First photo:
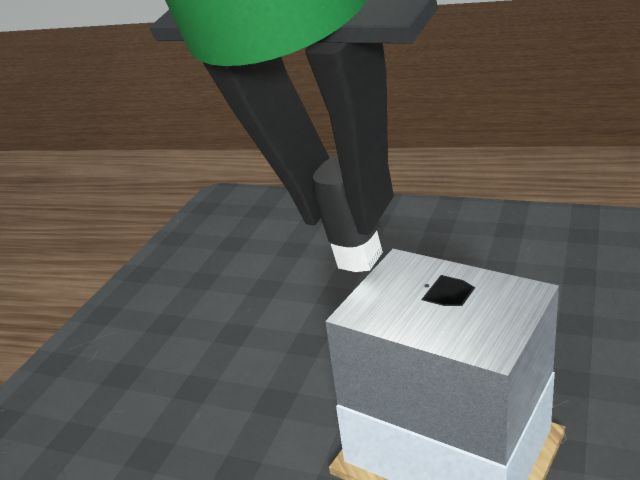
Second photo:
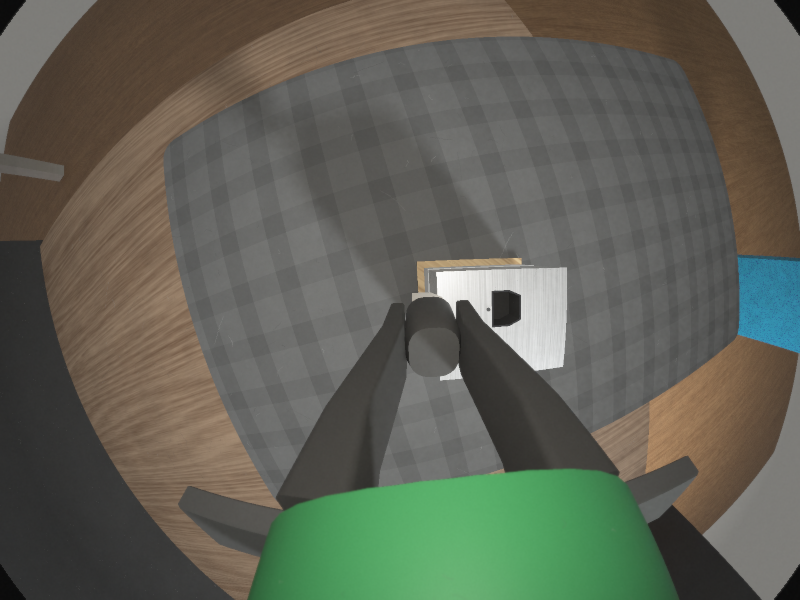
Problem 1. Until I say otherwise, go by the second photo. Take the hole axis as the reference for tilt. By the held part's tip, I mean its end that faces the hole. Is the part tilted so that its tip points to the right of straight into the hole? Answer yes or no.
yes
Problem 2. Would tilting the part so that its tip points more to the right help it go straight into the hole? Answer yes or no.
no
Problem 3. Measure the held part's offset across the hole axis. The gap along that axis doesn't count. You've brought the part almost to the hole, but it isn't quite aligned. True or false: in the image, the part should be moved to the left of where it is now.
False
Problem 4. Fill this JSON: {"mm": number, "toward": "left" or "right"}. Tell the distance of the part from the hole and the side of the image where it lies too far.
{"mm": 42.3, "toward": "left"}
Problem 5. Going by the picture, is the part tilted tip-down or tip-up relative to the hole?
tip-up
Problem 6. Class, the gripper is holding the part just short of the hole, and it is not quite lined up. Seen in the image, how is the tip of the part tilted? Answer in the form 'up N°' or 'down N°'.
up 10°
